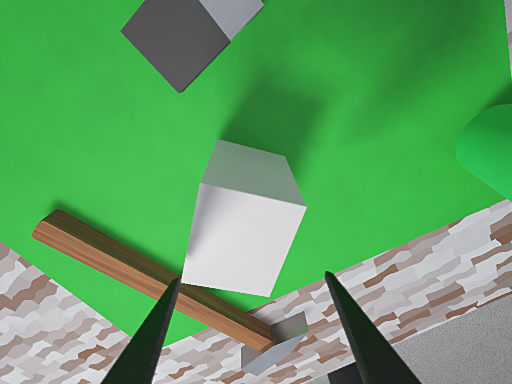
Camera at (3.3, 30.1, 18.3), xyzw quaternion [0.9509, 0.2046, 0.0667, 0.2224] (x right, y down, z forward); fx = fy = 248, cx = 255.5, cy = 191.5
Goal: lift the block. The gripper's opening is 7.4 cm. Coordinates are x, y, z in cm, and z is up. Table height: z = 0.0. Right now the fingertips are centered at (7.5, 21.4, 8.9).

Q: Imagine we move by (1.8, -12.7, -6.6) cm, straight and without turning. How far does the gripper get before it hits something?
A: All the way
